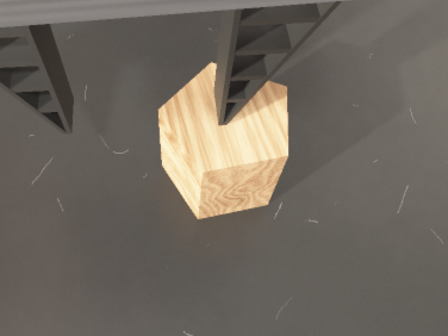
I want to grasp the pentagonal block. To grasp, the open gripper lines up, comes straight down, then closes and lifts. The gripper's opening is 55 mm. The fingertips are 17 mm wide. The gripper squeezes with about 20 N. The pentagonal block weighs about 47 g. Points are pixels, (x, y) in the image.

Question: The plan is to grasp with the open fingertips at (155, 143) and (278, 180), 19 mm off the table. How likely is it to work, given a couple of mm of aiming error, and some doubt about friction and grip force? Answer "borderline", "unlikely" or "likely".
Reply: borderline
